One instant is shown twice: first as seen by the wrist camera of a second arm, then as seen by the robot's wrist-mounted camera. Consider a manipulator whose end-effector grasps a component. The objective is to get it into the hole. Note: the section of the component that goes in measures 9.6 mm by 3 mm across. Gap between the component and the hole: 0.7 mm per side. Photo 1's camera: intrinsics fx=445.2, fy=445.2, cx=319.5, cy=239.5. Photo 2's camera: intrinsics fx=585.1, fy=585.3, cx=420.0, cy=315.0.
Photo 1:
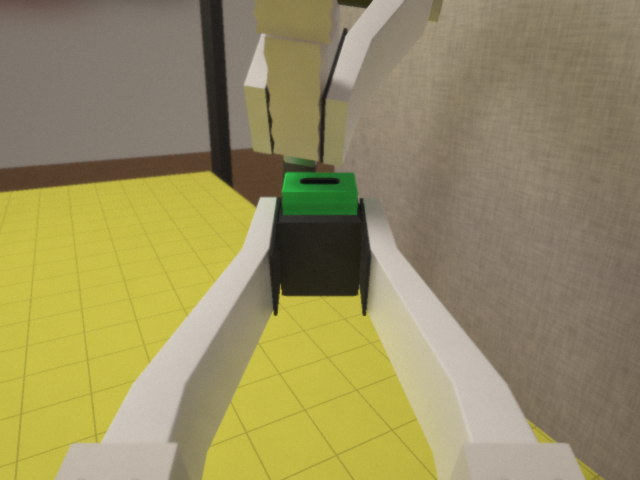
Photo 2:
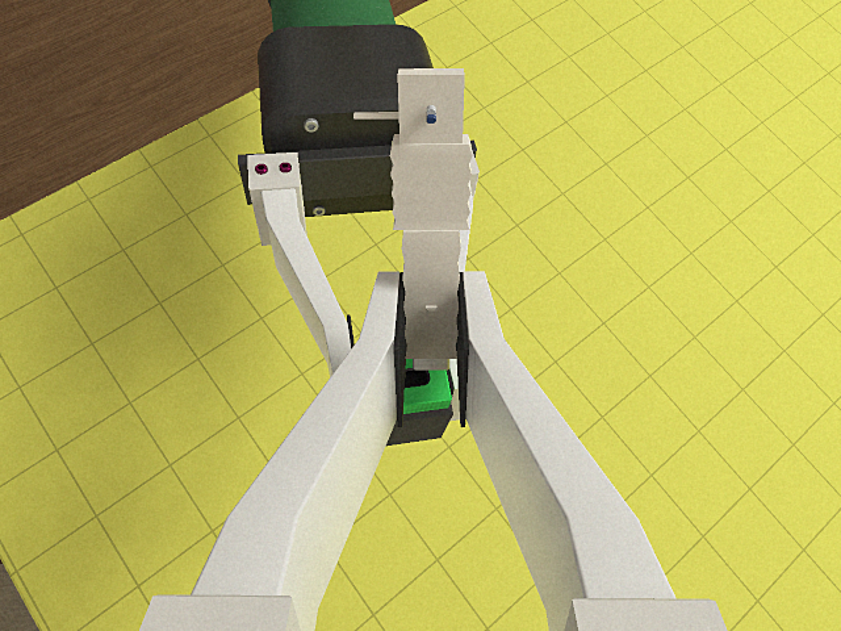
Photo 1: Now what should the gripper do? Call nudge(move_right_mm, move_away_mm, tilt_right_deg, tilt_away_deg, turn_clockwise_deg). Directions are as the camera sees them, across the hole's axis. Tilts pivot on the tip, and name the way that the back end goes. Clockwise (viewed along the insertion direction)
nudge(5.7, -0.1, -1, 29, -12)
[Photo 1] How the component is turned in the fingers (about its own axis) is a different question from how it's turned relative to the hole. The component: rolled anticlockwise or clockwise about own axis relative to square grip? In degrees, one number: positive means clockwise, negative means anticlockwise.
0
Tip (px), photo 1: [300, 161]
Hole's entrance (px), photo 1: [319, 181]
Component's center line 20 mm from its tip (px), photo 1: [298, 107]
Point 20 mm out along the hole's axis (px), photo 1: [319, 113]
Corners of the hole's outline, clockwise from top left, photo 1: [301, 178], [338, 178], [338, 183], [301, 183]
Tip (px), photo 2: [431, 366]
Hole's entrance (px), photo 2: [407, 378]
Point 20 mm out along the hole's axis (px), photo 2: [414, 348]
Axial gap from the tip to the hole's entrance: 0.62 cm
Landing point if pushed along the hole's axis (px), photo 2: [428, 375]
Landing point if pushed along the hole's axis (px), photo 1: [300, 181]
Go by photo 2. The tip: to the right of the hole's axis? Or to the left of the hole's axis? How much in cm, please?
Right, 0.52 cm
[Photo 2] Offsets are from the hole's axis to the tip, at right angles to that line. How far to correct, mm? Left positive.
5.2 mm
